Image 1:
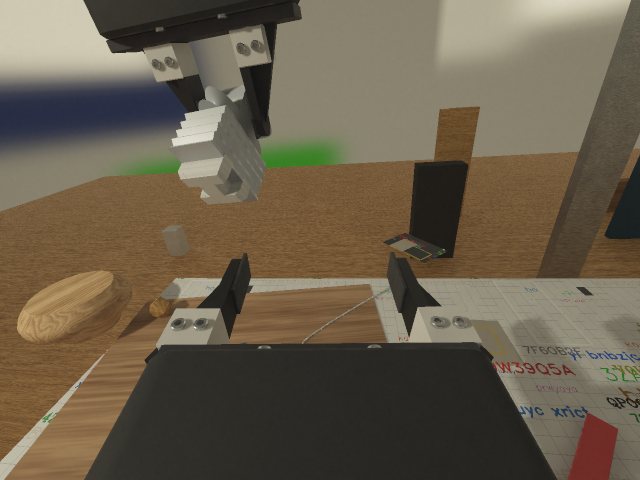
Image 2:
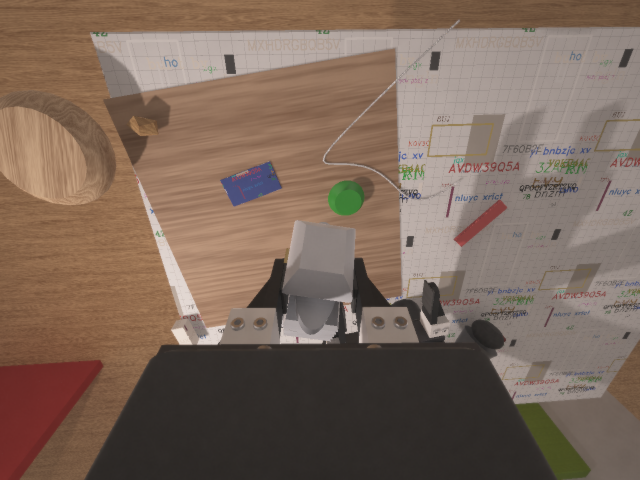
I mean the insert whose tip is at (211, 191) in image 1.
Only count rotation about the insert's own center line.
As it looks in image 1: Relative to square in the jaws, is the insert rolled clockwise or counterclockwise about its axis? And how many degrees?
counterclockwise, 7°

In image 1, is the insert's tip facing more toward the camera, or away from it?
toward

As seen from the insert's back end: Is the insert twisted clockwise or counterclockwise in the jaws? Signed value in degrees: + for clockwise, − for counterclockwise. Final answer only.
+7

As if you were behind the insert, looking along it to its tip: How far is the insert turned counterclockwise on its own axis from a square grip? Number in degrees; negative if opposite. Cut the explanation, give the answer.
-7

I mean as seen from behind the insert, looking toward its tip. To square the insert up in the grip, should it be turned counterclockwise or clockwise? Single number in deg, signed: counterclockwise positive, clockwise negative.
+7
